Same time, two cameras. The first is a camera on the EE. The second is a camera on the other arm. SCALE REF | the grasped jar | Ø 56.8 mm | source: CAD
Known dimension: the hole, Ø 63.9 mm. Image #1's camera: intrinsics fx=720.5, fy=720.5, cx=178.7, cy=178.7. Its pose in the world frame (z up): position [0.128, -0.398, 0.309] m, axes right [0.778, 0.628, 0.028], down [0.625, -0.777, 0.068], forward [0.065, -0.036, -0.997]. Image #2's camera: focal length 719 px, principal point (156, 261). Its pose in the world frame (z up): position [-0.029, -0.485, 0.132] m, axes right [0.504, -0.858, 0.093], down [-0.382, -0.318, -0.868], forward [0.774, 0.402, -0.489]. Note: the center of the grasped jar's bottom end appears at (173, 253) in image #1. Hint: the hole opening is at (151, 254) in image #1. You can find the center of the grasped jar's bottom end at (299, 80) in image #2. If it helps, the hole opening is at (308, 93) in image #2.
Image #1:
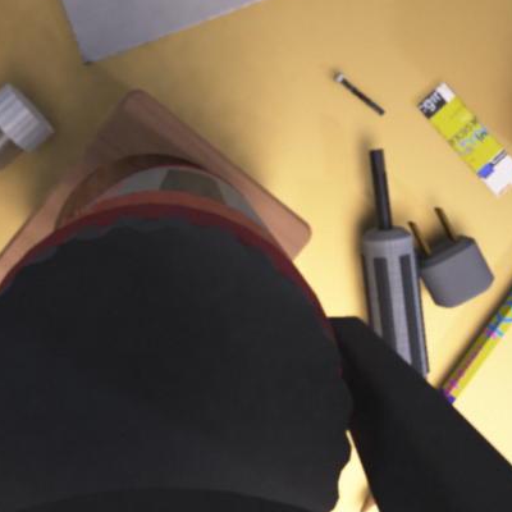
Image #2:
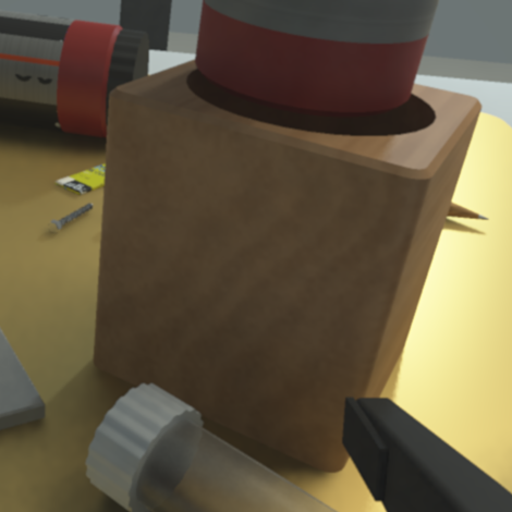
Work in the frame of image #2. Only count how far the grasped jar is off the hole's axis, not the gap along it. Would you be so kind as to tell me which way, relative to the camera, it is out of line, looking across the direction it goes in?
Away from the camera
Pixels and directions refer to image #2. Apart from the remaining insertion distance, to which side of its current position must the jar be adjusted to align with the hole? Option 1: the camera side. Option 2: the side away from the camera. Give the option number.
1
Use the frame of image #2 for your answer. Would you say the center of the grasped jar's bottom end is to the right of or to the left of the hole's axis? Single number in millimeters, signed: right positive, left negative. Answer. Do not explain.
-3
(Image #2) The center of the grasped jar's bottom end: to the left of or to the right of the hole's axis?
left
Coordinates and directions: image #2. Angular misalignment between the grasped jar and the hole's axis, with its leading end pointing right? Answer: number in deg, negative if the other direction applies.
-1
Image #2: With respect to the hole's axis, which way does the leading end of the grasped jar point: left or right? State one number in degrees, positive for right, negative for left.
-1
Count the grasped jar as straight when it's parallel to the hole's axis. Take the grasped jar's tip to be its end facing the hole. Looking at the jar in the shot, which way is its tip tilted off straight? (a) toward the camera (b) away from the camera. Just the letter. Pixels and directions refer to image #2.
b
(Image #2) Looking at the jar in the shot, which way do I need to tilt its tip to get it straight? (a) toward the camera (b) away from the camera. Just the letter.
a
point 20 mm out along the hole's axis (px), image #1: (150, 266)
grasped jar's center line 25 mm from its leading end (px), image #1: (171, 269)
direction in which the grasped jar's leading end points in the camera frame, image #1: [0.02, -0.07, 1.00]
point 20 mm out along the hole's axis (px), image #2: (324, 13)
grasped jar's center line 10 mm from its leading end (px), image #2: (307, 42)
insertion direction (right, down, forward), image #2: [-0.09, 0.87, 0.49]
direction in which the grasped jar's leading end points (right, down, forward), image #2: [-0.10, 0.84, 0.53]
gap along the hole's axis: 1 mm
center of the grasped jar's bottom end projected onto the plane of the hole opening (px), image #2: (298, 85)
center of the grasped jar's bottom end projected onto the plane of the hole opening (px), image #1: (173, 252)
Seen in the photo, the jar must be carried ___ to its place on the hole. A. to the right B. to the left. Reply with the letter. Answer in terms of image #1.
B
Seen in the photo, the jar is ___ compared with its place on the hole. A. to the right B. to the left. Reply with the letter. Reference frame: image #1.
A
